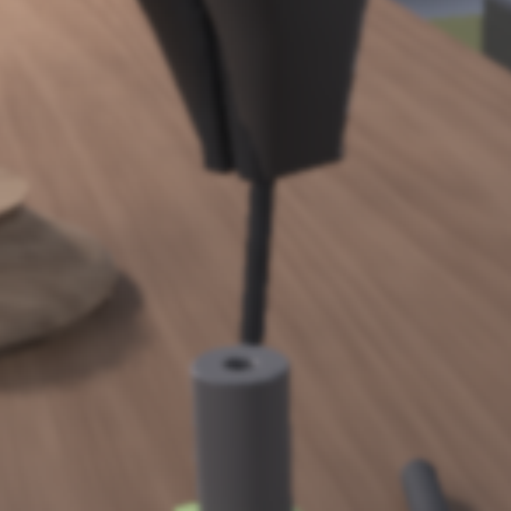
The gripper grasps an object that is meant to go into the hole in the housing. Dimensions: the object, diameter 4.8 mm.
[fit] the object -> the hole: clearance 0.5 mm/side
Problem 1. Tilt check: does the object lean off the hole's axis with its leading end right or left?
left
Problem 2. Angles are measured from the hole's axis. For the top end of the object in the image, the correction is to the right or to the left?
left
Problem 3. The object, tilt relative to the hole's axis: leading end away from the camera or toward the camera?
toward
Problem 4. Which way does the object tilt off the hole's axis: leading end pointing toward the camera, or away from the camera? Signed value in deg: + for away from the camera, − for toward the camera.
-10
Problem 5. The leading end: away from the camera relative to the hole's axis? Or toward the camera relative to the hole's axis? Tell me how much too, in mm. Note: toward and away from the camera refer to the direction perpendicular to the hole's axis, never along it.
toward, 0.8 mm
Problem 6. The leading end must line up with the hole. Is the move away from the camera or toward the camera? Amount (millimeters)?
away, 0.8 mm
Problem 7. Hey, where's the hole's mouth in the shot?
(240, 363)
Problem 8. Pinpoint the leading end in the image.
(251, 343)
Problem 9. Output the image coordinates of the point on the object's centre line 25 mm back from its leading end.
(260, 209)
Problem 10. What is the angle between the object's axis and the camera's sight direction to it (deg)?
78 degrees
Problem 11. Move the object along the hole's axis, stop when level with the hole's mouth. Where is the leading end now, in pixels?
(252, 364)
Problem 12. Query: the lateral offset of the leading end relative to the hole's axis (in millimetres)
2.5 mm
